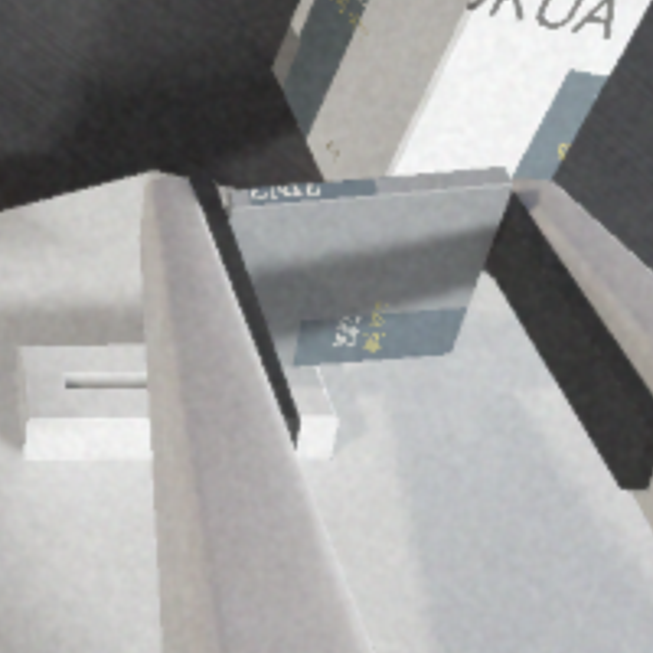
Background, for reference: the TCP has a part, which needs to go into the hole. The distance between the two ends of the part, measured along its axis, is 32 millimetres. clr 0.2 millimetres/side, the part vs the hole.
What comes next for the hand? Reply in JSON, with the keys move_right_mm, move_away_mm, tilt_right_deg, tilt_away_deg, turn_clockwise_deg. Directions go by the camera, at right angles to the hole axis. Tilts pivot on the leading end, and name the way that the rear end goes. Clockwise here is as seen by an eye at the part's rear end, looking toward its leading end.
{"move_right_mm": -15.7, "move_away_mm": 2.3, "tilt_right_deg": 1, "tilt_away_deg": 22, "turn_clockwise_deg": -1}
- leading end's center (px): (330, 355)
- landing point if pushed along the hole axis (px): (315, 427)
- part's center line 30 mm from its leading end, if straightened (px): (378, 114)
